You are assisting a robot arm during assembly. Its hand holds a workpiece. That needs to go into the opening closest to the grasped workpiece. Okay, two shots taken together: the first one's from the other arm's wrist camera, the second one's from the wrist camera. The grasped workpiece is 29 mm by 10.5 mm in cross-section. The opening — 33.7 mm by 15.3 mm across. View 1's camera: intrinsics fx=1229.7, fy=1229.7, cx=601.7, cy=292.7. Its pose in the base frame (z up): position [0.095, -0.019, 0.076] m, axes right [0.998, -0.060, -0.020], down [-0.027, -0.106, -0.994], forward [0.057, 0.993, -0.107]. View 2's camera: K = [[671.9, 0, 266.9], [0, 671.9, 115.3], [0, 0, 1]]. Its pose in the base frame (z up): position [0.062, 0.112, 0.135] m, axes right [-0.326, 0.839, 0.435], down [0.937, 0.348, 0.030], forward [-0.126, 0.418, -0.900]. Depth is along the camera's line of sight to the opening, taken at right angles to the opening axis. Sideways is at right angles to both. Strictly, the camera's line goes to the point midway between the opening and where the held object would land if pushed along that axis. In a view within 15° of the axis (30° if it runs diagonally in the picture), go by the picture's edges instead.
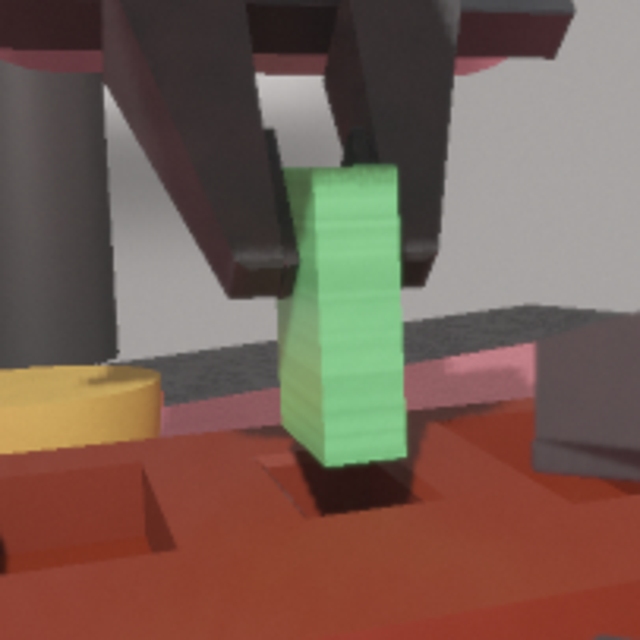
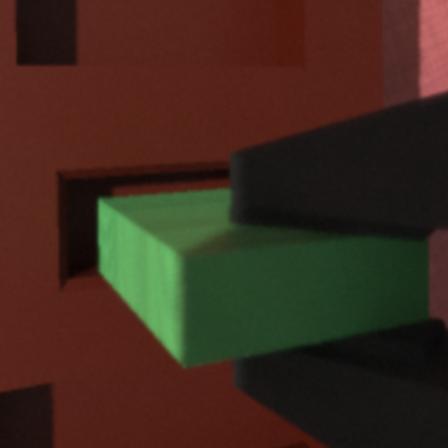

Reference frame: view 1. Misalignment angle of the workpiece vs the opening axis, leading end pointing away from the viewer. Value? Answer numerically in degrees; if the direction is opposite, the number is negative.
0
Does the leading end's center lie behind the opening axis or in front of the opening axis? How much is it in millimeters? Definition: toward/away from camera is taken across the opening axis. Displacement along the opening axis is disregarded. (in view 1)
1 mm behind
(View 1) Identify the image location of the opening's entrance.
[343, 476]
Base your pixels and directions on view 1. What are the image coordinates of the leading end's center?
[340, 440]
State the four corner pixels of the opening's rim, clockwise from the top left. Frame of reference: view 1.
[265, 457], [366, 445], [433, 497], [314, 514]
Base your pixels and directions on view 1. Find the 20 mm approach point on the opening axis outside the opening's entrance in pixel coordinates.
[337, 334]
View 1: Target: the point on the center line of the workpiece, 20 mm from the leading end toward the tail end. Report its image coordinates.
[334, 298]
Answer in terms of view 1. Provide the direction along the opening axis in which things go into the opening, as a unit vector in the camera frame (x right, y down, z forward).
[0.02, 0.99, 0.11]
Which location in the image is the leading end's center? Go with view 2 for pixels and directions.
[193, 225]
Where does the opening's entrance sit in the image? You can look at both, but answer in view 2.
[177, 220]
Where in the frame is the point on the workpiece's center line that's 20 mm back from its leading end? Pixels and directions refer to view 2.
[247, 253]
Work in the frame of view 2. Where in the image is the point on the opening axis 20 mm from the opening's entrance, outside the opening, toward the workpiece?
[224, 246]
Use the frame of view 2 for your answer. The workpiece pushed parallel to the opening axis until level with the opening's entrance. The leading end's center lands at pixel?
[183, 219]
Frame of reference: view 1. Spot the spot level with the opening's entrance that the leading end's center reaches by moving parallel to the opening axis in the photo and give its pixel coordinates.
[341, 474]
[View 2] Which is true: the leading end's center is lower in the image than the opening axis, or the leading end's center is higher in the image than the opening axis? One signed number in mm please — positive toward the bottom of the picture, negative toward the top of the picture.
-1
